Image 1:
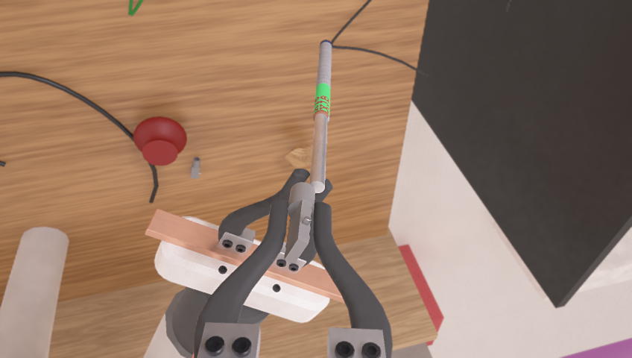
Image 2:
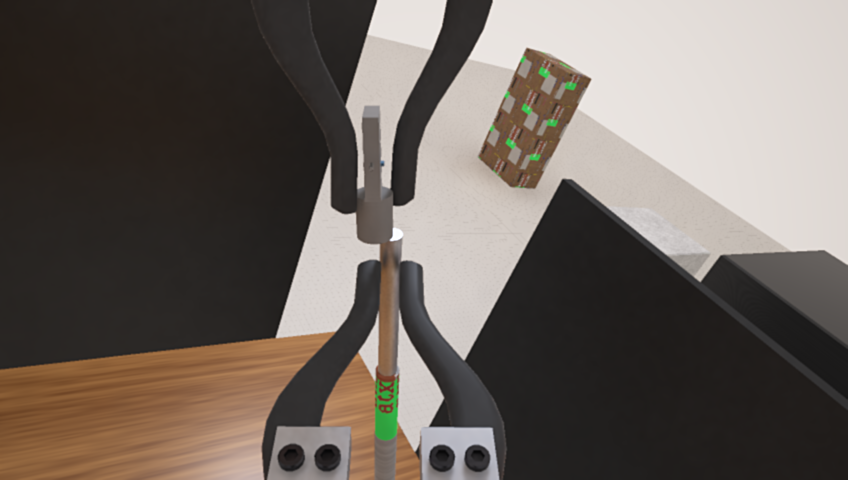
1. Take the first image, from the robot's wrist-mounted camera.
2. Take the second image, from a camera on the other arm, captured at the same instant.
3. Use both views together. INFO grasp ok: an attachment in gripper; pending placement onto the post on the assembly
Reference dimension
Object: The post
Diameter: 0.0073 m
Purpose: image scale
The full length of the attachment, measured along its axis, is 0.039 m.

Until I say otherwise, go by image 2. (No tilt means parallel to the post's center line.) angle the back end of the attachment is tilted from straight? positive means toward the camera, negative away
-5°
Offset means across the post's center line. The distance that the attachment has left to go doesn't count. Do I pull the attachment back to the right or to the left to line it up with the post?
right
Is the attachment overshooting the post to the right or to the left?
left
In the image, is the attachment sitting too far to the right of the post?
No
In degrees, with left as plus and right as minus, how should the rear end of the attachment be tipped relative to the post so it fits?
-2°
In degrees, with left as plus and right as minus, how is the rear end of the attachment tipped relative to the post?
+2°
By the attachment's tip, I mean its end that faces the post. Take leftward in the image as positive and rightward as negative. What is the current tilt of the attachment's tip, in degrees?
-2°
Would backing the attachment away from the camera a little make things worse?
No
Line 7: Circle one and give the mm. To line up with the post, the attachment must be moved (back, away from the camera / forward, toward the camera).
Back, away from the camera, 4.2 mm
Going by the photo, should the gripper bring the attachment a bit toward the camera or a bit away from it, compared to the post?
A bit away from the camera, 4.2 mm.
